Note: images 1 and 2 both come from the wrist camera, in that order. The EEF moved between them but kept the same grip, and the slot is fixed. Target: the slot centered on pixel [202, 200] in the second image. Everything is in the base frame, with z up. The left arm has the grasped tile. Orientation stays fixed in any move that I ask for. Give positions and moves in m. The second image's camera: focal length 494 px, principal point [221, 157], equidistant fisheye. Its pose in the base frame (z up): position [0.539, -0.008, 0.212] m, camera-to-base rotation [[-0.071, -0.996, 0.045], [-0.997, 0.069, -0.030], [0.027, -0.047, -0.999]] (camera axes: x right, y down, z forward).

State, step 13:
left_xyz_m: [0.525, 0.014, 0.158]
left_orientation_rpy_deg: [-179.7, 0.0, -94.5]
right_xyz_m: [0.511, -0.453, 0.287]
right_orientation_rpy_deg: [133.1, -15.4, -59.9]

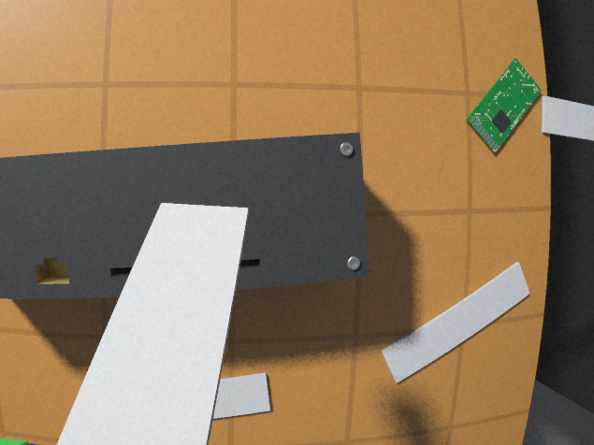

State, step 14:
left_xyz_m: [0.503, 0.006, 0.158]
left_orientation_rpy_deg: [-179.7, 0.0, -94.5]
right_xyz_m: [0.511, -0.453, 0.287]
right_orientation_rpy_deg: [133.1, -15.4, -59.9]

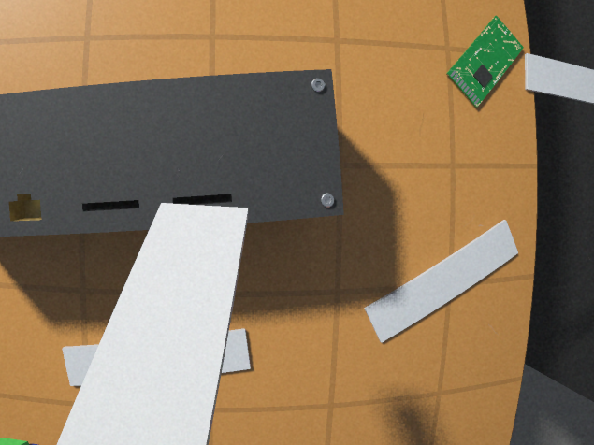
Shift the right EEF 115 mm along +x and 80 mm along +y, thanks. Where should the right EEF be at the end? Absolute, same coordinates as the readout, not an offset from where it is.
[0.626, -0.373, 0.287]

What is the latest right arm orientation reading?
[133.1, -15.4, -59.9]
